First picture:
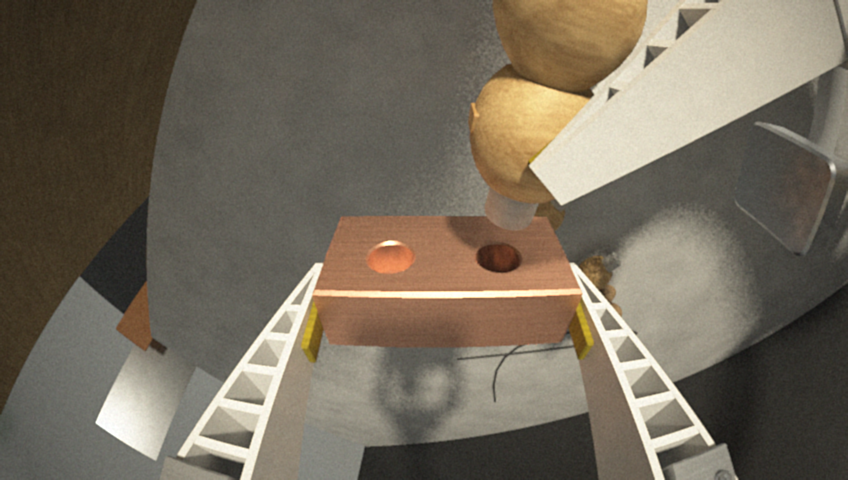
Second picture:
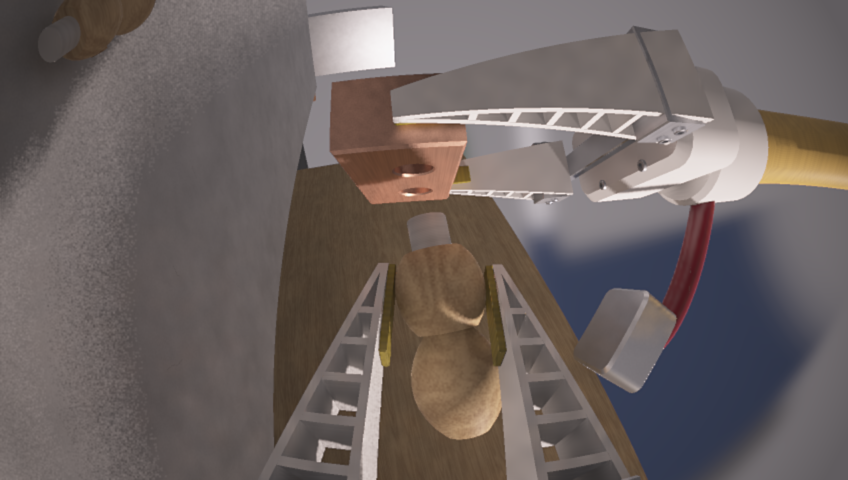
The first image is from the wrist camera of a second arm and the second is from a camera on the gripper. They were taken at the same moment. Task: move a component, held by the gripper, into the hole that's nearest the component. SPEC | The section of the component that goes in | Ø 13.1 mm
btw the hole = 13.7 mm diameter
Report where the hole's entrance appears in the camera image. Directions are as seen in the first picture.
(498, 256)
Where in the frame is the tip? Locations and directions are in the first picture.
(507, 214)
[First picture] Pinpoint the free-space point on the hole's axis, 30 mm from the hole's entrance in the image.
(510, 164)
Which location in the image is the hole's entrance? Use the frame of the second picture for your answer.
(413, 170)
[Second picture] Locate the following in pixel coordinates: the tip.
(426, 218)
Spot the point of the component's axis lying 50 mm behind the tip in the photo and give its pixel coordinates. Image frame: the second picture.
(455, 368)
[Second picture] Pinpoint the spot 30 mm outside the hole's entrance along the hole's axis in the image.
(419, 258)
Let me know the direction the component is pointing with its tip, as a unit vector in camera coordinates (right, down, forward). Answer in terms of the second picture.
[-0.19, -0.96, 0.19]
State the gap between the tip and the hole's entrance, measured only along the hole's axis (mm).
16.9 mm
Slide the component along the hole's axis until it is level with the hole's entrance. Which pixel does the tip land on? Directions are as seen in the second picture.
(422, 169)
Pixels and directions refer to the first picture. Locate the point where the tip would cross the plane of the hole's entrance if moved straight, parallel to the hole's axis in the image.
(500, 263)
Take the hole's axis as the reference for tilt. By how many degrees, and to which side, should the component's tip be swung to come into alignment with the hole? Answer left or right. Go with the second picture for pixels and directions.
7.1 degrees, right
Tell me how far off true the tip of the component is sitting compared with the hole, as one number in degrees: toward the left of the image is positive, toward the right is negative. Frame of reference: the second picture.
7.1°
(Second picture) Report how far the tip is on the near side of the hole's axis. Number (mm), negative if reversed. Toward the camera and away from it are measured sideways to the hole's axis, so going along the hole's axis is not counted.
0.1
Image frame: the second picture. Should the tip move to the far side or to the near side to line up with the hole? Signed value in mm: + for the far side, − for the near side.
0.1
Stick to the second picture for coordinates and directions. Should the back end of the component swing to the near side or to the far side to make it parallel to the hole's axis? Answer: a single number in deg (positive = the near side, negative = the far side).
-6.8
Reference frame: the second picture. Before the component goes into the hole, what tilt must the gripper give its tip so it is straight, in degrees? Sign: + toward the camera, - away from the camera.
+6.8°
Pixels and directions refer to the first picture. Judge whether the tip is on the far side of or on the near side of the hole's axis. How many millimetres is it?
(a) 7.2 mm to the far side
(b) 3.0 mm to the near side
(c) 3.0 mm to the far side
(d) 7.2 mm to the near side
b
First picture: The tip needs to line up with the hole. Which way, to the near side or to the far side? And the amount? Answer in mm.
Far side, 3.0 mm
